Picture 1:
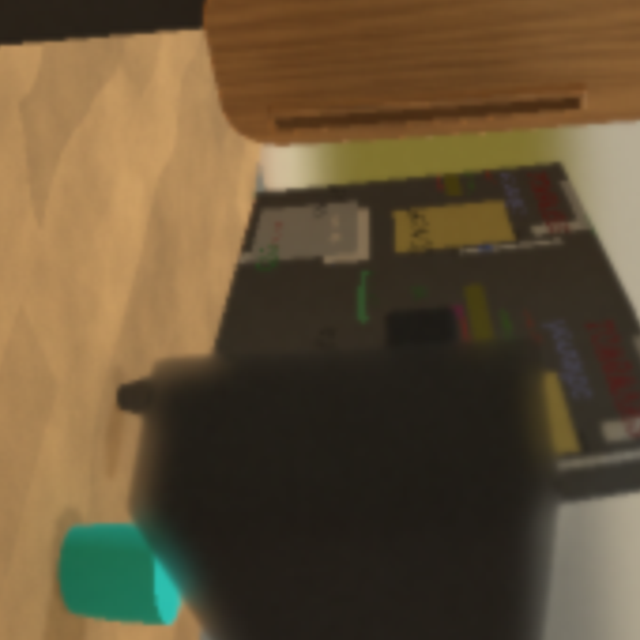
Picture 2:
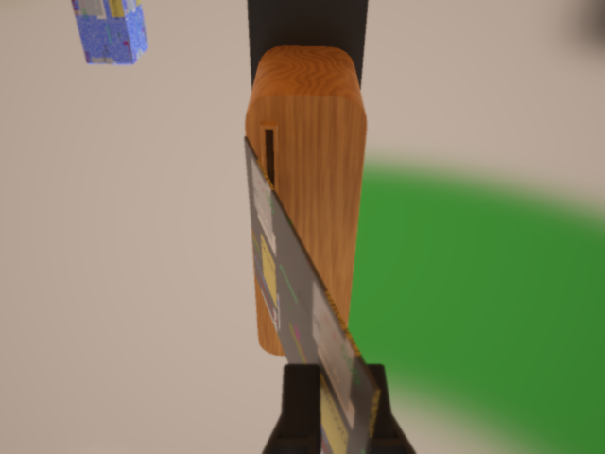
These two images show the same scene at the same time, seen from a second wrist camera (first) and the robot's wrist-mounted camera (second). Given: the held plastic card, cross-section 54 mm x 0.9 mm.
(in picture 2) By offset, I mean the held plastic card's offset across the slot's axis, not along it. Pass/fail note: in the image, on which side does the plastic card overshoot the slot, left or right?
Left

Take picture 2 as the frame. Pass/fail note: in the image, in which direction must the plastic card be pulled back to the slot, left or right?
Right

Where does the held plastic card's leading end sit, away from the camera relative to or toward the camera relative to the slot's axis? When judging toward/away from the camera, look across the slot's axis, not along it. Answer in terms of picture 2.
Toward

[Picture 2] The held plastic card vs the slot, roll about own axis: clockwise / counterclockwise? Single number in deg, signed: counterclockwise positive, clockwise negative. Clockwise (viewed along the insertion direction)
1

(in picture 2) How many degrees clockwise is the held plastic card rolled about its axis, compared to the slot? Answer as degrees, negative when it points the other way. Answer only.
-1

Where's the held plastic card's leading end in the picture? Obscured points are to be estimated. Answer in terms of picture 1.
[409, 179]

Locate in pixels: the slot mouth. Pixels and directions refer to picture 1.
[428, 114]

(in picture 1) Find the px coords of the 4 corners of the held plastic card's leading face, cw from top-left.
[264, 190], [553, 162], [553, 166], [265, 195]

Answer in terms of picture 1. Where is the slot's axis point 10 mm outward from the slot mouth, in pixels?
[431, 149]

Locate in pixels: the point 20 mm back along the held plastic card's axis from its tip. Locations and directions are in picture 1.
[413, 228]

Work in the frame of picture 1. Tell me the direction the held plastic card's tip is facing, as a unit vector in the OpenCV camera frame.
[-0.01, -0.28, 0.96]

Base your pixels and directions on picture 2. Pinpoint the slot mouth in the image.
[271, 204]

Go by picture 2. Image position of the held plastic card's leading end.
[251, 212]

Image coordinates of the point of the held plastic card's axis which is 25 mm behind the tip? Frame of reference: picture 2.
[273, 263]

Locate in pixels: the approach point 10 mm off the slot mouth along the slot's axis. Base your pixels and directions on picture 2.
[269, 221]

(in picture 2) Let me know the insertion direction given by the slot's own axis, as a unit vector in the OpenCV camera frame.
[0.00, -0.59, 0.81]

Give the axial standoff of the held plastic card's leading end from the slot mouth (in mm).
11.1

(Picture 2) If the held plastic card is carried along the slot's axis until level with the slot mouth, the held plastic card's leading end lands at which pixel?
[254, 193]

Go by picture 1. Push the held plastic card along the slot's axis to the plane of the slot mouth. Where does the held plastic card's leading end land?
[407, 139]

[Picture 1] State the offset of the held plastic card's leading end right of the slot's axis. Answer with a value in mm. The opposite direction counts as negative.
-4.2
